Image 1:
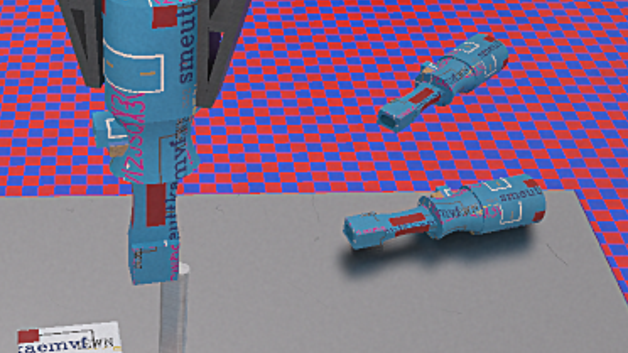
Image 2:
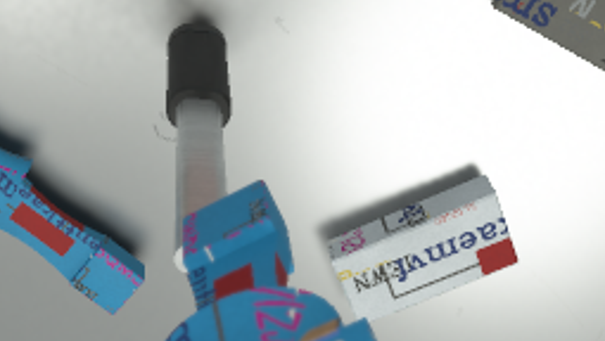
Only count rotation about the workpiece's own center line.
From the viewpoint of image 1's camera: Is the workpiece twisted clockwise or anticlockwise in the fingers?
Anticlockwise
